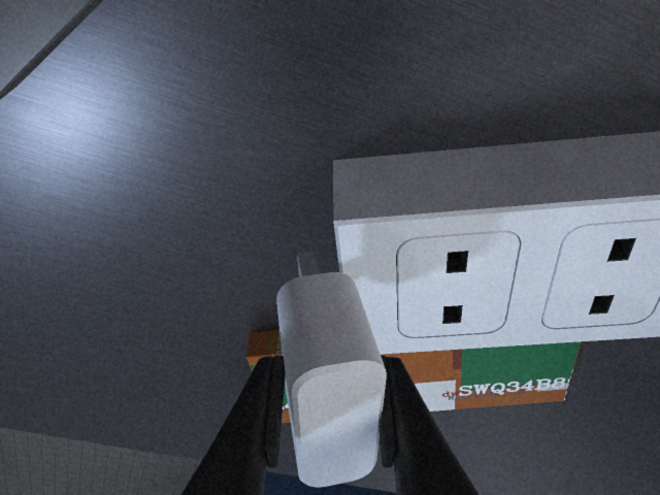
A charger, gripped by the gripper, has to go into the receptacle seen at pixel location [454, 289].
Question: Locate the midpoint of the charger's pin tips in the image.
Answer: [306, 292]
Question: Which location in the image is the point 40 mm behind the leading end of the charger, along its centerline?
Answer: [338, 429]
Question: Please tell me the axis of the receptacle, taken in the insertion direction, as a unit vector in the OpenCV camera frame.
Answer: [0.00, -0.64, 0.77]
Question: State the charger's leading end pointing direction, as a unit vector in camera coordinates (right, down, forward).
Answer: [-0.20, -0.62, 0.76]
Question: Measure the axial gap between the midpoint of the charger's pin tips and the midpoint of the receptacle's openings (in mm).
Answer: 12.3 mm
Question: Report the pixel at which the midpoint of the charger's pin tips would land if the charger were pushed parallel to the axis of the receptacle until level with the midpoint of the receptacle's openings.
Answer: [308, 261]
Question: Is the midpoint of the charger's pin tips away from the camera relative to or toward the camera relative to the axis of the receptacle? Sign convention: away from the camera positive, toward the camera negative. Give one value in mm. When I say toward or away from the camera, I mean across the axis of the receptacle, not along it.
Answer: -17.6
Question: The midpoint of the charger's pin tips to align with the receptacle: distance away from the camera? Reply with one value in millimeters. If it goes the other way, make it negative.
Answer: 17.6
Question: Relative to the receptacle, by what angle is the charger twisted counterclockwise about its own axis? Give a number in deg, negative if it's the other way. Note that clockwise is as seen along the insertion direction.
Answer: -6
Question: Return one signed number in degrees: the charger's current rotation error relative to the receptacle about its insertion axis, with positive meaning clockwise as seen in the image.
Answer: 6
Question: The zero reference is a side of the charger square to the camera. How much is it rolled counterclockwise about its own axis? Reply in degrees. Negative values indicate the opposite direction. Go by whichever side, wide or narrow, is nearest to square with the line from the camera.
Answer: -8
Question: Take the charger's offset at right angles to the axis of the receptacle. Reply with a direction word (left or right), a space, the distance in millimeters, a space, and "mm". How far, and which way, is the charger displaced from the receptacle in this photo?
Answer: left 40.8 mm
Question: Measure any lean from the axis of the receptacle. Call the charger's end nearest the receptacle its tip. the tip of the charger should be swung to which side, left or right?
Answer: right
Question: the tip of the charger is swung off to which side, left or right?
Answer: left
